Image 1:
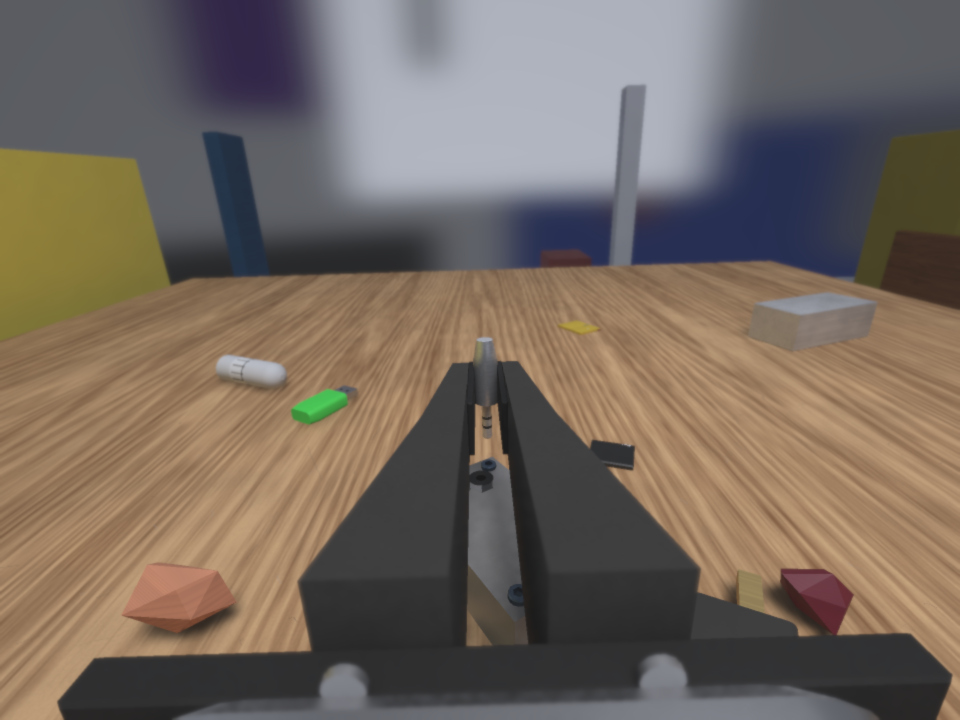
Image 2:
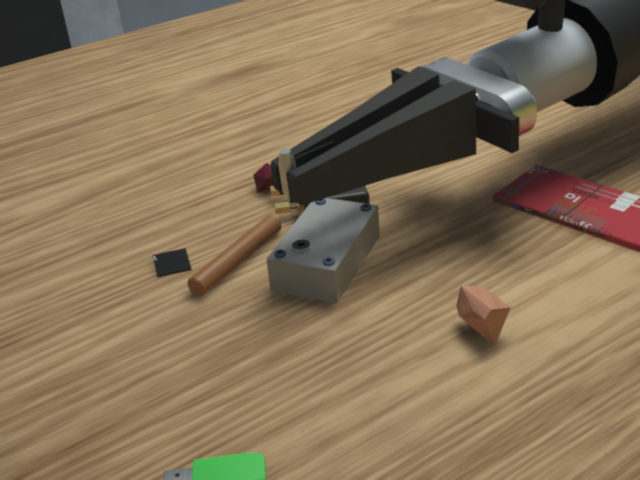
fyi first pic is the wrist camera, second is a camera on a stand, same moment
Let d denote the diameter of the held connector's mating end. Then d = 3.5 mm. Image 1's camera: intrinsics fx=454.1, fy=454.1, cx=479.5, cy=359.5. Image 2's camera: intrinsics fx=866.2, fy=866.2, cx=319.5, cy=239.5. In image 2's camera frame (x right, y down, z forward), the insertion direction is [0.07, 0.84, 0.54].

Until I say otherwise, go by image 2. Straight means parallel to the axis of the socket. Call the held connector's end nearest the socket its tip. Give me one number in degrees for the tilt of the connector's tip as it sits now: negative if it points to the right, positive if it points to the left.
-2°
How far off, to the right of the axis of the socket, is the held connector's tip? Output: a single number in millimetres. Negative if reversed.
-1.8
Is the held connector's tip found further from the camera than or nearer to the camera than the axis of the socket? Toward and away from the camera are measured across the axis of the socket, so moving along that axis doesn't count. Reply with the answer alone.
Further
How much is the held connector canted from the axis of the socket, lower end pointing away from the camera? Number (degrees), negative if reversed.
2
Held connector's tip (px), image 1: [487, 437]
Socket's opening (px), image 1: [480, 477]
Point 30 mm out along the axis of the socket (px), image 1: [478, 406]
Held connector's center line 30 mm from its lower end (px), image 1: [485, 358]
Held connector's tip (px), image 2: [294, 214]
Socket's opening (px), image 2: [301, 244]
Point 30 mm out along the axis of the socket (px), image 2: [295, 194]
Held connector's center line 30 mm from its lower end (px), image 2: [286, 163]
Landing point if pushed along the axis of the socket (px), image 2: [297, 242]
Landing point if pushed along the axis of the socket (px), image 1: [488, 477]
